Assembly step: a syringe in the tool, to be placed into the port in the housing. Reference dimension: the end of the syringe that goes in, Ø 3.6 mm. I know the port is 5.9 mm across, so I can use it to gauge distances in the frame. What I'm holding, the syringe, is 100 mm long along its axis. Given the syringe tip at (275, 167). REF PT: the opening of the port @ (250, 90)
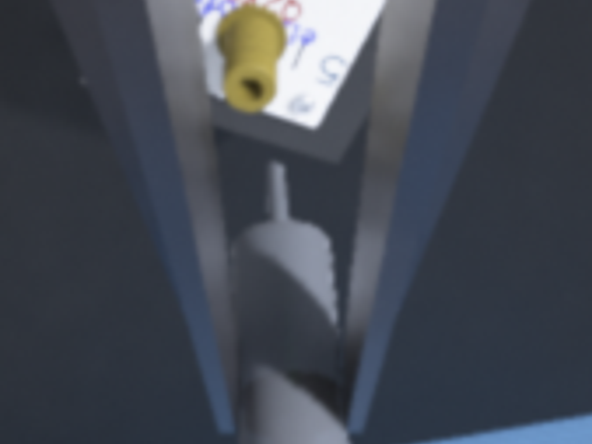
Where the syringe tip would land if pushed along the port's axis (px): (276, 80)

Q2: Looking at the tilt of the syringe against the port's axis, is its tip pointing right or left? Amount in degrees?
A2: 4° left

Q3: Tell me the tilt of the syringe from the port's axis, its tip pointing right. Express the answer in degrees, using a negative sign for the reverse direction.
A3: -4

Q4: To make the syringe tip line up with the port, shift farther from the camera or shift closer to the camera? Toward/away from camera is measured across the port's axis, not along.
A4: Farther

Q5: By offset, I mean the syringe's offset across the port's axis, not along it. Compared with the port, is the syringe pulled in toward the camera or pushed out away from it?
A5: Pulled in
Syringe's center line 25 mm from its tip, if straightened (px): (273, 273)

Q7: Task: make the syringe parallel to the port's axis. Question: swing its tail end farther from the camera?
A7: No

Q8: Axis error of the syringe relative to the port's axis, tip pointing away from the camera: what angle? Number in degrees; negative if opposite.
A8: -9
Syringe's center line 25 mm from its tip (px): (283, 286)
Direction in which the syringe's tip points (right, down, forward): [-0.06, -0.94, 0.33]
